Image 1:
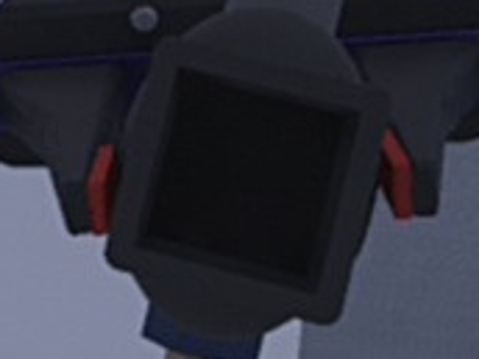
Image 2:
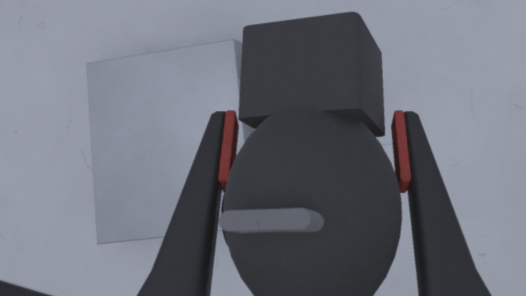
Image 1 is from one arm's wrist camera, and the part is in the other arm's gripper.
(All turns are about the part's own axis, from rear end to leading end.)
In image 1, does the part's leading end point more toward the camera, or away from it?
Toward
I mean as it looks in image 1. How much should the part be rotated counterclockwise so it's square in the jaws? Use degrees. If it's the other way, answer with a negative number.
18
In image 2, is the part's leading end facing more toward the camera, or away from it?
Away
